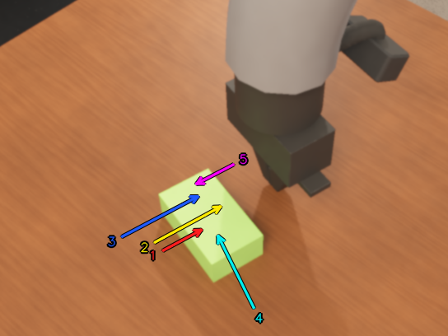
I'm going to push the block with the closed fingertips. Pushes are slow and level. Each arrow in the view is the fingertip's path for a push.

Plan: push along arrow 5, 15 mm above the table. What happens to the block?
It slides, and turns counterclockwise by about 20° (seen from above).
